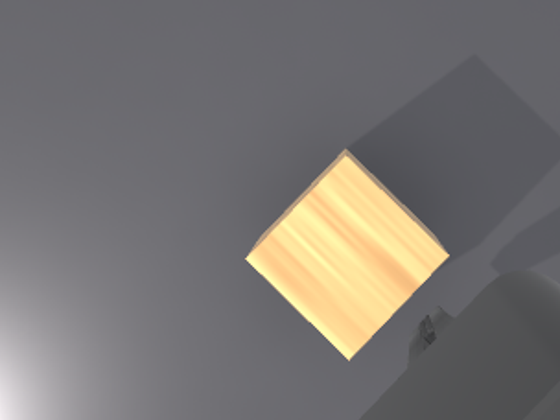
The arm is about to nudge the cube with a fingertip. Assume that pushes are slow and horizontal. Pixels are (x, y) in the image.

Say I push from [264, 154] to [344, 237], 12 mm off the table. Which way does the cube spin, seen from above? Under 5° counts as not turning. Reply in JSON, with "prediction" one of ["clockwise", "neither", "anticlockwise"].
{"prediction": "neither"}
